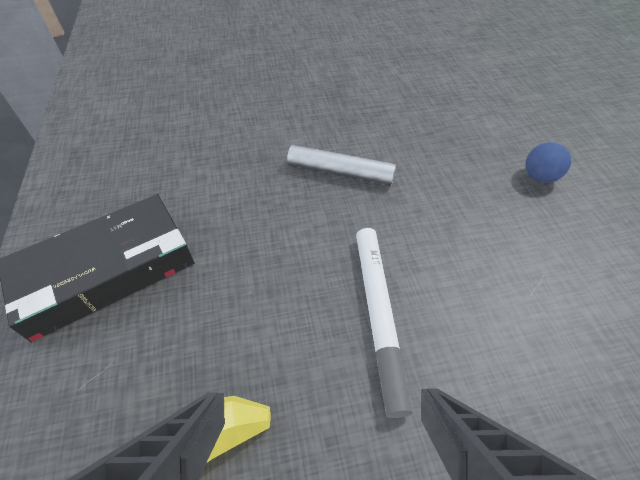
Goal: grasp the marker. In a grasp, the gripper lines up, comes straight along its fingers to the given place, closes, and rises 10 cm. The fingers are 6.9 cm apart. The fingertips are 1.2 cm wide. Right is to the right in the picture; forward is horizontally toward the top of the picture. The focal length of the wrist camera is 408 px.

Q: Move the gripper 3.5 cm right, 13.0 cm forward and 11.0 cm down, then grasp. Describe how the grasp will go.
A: It's held firmly, and lifts cleanly.
